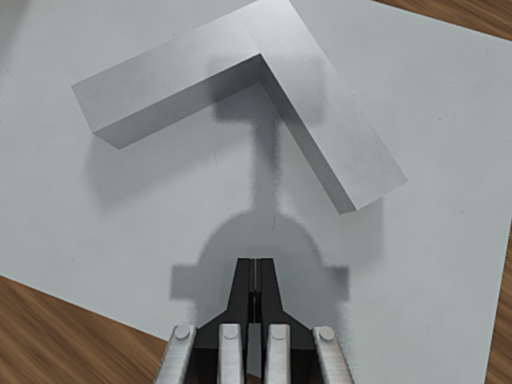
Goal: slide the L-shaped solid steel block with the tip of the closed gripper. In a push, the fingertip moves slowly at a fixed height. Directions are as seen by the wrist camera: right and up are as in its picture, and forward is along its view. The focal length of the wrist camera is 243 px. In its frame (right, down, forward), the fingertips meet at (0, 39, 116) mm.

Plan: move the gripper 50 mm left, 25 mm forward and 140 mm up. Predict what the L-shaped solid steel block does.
It slides, and turns clockwise by about 35° (seen from above).
